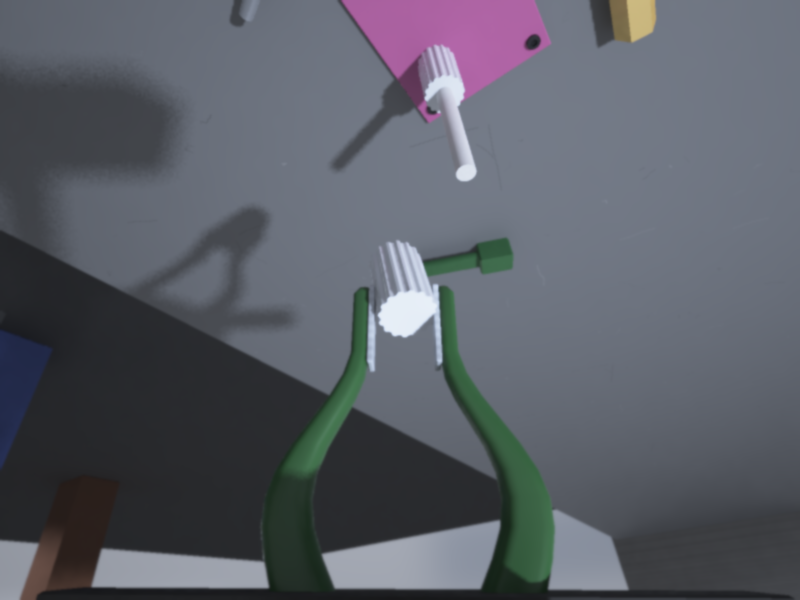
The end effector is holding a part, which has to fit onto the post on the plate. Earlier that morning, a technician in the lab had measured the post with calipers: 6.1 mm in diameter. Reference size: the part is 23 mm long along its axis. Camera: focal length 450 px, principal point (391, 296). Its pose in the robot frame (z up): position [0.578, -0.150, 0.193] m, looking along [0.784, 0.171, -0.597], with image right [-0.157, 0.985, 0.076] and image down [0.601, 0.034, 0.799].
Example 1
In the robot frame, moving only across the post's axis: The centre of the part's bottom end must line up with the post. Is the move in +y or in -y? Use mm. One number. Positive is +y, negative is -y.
+22.1
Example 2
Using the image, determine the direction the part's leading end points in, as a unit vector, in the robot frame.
[0.28, -0.02, -0.96]
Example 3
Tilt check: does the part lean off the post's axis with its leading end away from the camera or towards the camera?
Away
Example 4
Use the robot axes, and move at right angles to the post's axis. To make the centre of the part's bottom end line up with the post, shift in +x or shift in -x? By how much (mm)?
-x, 12.7 mm
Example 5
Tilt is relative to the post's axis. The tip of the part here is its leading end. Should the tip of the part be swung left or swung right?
It should be swung right.
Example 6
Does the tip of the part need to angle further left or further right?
Further right
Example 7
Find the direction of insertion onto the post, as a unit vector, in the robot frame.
[0.00, 0.00, -1.00]
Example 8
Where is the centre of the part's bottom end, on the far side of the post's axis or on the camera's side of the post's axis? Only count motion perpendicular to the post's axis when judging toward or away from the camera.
Far side
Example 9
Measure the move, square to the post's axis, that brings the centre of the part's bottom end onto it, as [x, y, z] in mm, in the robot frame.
[-12.7, 22.1, 0.0]
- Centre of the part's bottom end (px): (394, 263)
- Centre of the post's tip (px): (466, 173)
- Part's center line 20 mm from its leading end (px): (406, 307)
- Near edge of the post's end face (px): (465, 164)
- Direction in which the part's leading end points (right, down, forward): [-0.13, -0.60, 0.79]
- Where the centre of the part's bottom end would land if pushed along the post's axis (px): (388, 200)
